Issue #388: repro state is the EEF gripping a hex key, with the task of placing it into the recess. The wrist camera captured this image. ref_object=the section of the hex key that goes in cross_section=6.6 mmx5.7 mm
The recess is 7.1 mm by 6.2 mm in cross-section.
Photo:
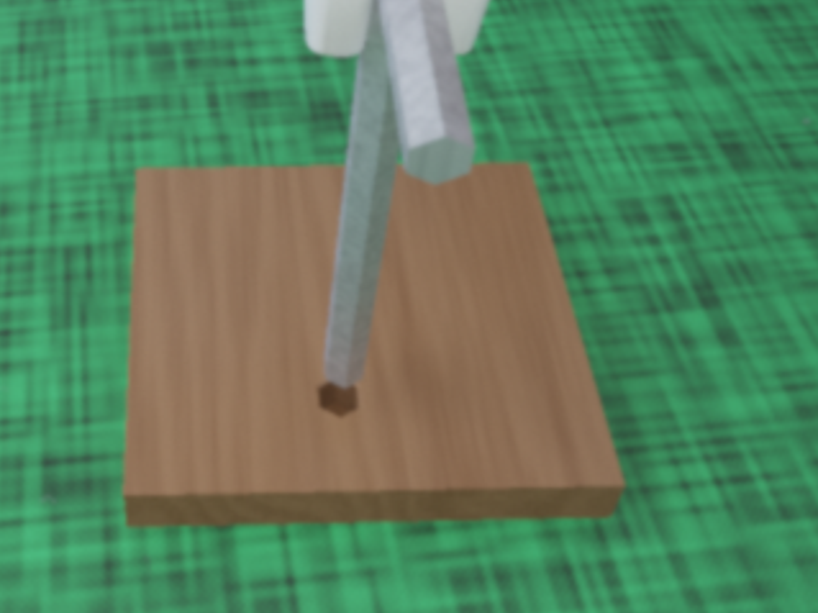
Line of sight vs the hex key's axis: 31°
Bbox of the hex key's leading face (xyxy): [323, 352, 362, 388]
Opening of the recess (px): (339, 395)
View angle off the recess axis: 32°
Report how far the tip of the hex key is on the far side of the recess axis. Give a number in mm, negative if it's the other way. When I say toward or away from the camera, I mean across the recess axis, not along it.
-0.6
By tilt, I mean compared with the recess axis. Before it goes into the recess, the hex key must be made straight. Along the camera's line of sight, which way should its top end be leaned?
Away from the camera
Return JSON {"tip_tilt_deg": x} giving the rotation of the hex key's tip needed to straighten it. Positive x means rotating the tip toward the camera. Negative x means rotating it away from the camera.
{"tip_tilt_deg": 2}
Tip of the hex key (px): (342, 370)
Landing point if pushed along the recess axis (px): (339, 399)
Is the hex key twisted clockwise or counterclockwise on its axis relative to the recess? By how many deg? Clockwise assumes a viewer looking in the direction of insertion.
Clockwise, 1°
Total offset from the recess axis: 0.6 mm
